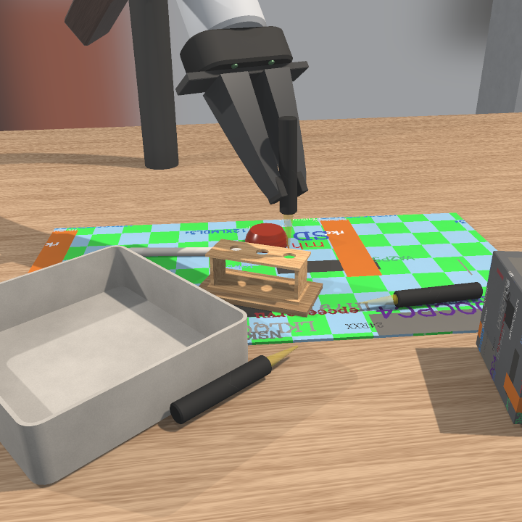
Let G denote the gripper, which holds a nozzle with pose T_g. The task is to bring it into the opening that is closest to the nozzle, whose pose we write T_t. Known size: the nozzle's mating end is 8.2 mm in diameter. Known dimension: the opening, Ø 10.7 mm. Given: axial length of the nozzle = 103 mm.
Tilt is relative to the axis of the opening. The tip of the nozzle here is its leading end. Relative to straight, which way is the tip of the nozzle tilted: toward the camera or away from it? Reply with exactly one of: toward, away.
toward
